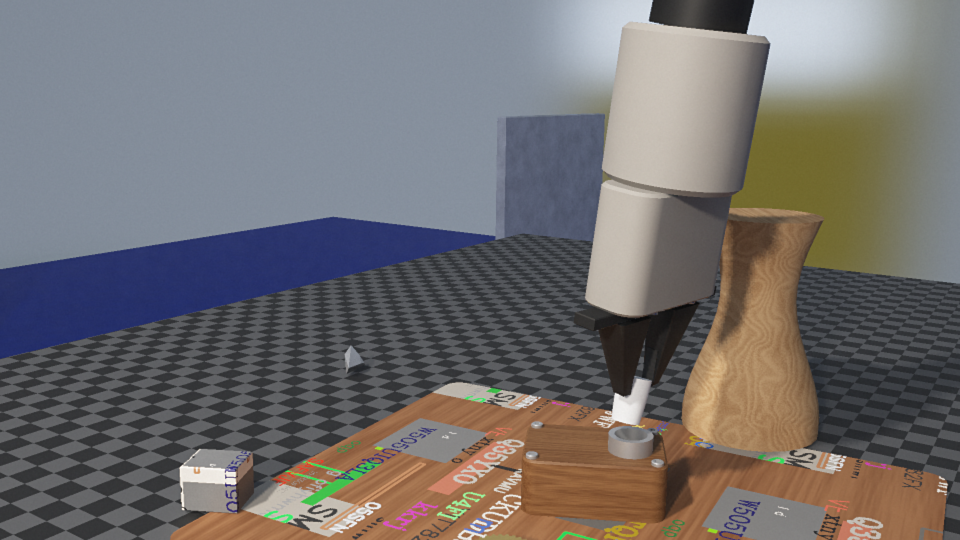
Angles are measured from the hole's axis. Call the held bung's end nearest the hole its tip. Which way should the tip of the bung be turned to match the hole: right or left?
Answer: Right

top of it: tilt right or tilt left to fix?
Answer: left

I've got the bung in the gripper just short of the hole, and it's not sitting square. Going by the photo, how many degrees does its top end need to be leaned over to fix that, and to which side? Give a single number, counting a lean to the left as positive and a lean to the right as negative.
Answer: 10°

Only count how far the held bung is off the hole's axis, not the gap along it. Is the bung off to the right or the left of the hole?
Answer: It's off to the left.

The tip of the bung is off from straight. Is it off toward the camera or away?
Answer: toward
